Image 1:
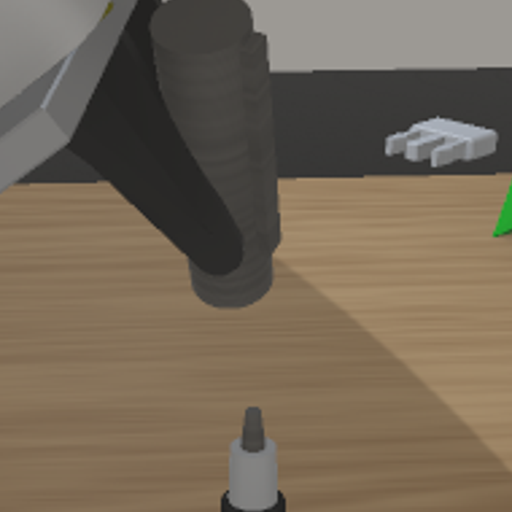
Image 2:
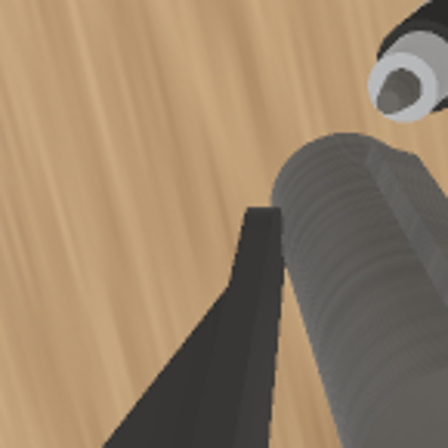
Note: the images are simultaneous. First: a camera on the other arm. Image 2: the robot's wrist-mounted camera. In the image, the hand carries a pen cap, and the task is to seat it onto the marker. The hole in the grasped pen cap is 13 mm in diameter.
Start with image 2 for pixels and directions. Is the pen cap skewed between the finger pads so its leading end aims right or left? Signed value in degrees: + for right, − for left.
-16
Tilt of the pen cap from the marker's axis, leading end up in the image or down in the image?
up
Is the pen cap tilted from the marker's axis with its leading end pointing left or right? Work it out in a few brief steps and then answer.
Leading end at (343, 201)
50 mm back along its center line: (443, 412)
If it were straight, that would be at (171, 402)
The difference has a component of 254.5 px right
At about 12.2 px/mm, that's 254.5 / 12.2 = 20.9 mm
Its back end leans asin(20.9 / 50) = 25° that way, so its leading end points left
Answer: left
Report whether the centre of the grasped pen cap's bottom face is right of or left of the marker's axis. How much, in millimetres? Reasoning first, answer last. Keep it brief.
Leading end at (343, 201), marker at (388, 102)
Gap along the axis ≈ 30.4 mm
Pushed straight on, it lands at (402, 132)
Its miss has a component of 13.2 px right
Scale that way ≈ 7.01 px/mm
Offset = 13.2 / 7.01 = 1.9 mm
Answer: right, 1.9 mm
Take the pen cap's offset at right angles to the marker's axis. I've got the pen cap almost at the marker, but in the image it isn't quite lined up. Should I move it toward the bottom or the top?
top
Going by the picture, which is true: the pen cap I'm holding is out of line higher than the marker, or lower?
lower
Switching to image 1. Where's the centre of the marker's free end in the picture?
(253, 410)
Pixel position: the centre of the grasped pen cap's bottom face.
(232, 279)
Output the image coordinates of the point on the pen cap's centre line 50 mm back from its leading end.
(206, 64)
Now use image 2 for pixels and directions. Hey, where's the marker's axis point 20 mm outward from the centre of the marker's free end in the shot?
(350, 141)
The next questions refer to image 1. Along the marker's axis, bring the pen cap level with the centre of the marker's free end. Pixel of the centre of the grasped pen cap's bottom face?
(233, 413)
